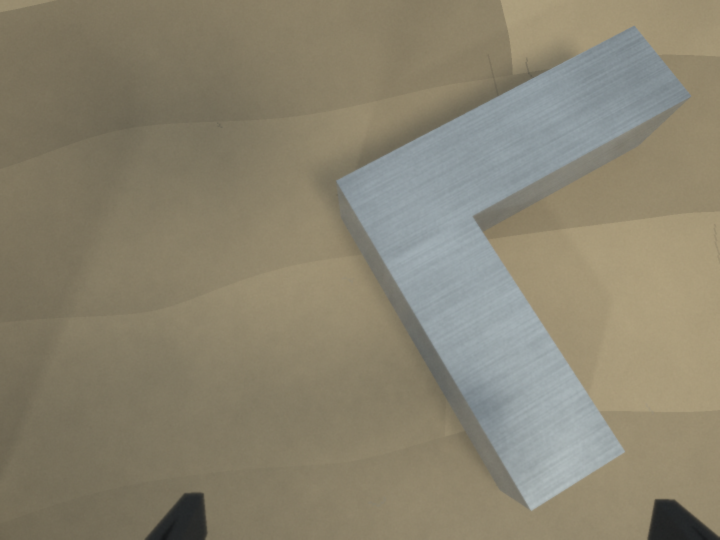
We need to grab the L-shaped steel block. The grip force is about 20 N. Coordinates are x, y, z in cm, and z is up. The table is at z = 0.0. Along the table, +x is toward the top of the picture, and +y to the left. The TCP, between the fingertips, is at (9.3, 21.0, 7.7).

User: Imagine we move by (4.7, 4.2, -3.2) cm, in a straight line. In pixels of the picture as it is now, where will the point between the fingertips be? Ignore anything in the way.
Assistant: (233, 276)

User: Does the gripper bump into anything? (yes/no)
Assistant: no

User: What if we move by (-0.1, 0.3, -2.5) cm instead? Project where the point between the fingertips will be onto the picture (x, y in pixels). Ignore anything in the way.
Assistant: (398, 496)

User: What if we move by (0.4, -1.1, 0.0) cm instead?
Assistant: (491, 492)

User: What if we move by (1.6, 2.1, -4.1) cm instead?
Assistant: (318, 408)

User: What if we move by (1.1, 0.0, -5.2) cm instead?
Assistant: (402, 427)
